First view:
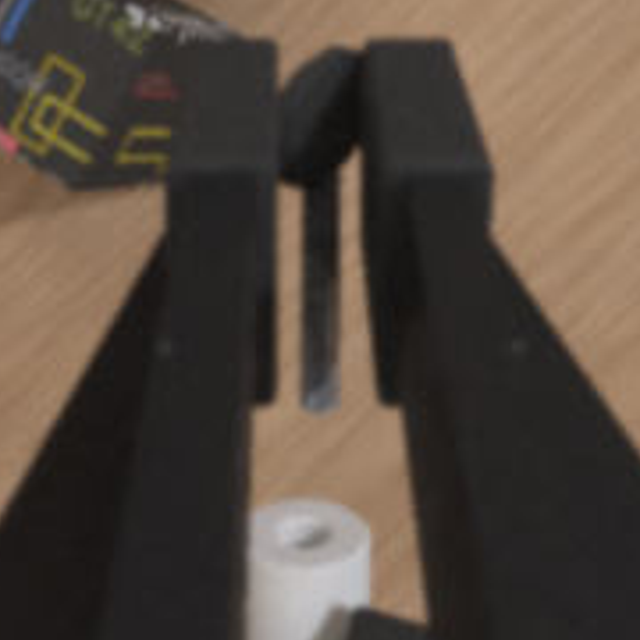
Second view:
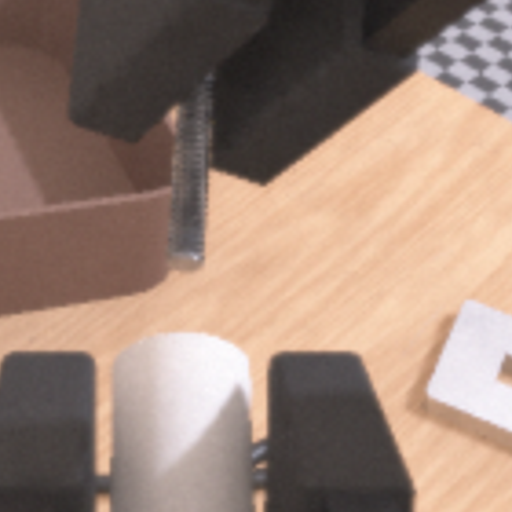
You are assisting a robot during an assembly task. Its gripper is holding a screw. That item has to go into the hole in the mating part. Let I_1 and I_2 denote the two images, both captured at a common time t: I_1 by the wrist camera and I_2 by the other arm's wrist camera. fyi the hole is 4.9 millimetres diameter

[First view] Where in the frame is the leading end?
(319, 403)
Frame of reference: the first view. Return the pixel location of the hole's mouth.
(304, 532)
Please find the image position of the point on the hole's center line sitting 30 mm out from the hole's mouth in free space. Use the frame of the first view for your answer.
(304, 236)
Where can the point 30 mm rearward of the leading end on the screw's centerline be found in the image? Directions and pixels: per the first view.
(322, 117)
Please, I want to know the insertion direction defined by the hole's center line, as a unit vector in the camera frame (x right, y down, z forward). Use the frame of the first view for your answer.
[0.00, 0.99, 0.15]
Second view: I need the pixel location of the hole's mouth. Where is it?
(180, 365)
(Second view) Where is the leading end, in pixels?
(185, 264)
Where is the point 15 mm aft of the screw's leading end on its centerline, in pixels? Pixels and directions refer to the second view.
(193, 135)
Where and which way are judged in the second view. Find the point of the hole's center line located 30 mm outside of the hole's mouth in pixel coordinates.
(176, 115)
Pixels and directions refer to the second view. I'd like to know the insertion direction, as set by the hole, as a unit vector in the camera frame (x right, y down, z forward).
[0.00, 0.85, -0.53]
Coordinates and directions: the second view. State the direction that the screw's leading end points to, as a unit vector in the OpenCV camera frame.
[-0.07, 0.91, -0.41]
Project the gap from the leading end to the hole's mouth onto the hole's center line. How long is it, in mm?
12.6 mm
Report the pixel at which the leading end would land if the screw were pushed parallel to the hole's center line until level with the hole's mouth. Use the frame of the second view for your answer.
(186, 375)
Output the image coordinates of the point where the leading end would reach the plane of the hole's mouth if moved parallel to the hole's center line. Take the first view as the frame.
(318, 524)
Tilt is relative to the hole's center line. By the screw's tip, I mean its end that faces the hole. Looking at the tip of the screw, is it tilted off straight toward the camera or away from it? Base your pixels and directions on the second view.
Away
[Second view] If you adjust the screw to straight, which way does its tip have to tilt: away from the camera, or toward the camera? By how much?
Toward the camera, 7 degrees
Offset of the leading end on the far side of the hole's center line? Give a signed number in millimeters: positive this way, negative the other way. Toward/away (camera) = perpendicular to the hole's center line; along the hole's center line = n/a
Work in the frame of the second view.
+2.0
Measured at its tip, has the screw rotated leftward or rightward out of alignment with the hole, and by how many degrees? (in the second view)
Leftward, 4°
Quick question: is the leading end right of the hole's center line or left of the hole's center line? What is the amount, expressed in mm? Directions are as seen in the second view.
Right, 0.6 mm
